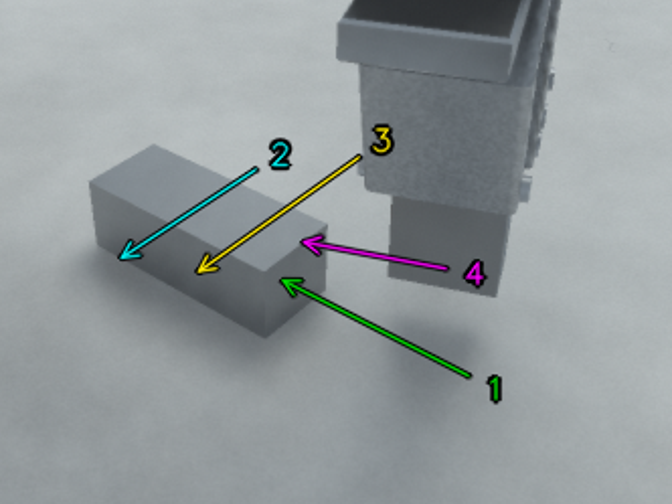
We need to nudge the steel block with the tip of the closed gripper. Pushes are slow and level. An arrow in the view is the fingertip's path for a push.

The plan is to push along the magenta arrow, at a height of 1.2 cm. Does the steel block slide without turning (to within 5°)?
Yes
